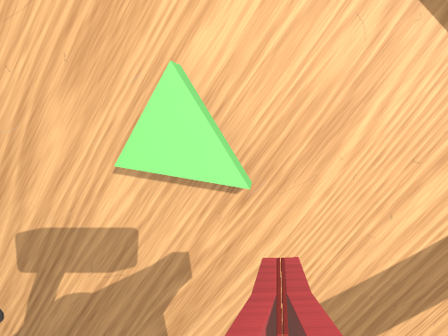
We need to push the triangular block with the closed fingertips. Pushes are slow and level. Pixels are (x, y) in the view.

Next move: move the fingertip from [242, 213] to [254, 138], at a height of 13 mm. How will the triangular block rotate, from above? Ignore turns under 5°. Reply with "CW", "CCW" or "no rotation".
CCW
